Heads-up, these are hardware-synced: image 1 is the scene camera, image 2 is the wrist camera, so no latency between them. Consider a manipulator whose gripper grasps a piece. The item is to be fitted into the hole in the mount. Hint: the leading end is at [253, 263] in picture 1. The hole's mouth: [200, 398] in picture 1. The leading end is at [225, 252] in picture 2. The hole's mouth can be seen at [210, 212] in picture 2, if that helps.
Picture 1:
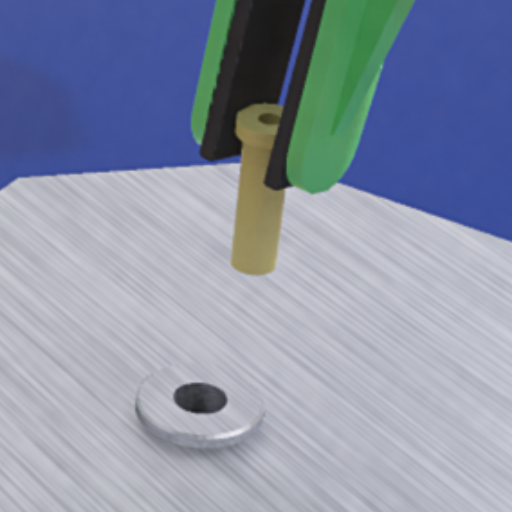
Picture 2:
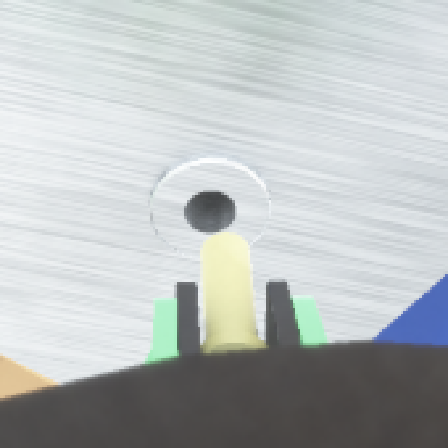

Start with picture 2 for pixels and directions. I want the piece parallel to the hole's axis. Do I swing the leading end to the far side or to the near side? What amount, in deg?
0°
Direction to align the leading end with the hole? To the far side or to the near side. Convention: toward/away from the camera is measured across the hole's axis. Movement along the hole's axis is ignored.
far side
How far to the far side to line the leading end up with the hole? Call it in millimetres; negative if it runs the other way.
7.3
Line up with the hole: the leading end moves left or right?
left
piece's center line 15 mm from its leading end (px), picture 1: [264, 164]
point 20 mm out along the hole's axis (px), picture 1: [212, 274]
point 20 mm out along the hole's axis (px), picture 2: [215, 302]
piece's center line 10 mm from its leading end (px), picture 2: [228, 303]
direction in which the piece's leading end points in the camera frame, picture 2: [-0.01, -0.65, 0.76]
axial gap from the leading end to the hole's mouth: 19.0 mm
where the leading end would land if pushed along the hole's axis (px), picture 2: [219, 168]
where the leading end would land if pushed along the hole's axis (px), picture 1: [239, 379]
